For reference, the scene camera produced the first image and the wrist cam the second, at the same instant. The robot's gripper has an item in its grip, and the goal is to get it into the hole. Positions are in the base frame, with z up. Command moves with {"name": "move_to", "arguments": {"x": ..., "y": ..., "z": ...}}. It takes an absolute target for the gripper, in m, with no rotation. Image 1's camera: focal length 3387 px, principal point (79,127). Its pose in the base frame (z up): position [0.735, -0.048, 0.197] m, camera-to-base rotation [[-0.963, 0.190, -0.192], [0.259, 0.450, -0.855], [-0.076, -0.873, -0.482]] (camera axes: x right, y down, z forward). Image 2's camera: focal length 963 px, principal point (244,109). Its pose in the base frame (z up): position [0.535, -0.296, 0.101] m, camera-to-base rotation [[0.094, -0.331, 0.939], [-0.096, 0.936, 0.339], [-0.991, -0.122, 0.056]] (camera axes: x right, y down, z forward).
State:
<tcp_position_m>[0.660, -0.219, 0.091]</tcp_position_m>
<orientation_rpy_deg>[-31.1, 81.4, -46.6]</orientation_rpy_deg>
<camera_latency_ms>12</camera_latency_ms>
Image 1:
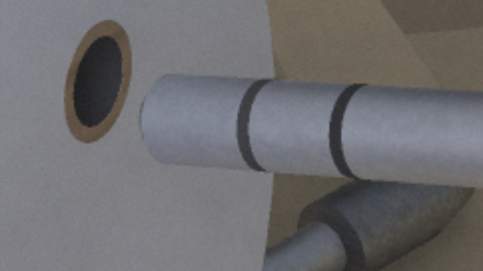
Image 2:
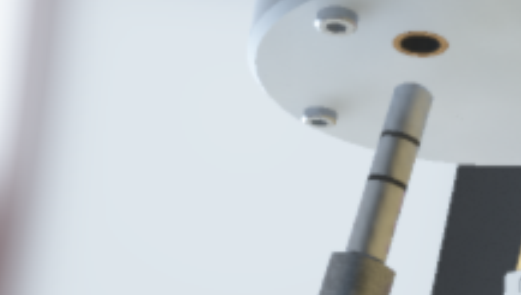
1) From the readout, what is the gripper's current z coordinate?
0.091
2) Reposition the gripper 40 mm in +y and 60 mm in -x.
{"name": "move_to", "arguments": {"x": 0.600, "y": -0.179, "z": 0.091}}
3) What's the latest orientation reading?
[-31.1, 81.4, -46.6]
